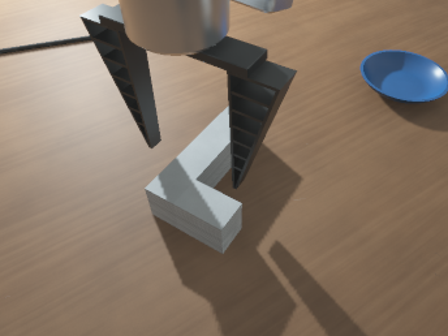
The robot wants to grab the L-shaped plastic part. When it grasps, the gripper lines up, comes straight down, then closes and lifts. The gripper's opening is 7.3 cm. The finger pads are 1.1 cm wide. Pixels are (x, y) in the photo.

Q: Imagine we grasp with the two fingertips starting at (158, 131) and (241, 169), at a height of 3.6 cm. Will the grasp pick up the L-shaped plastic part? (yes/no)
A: no
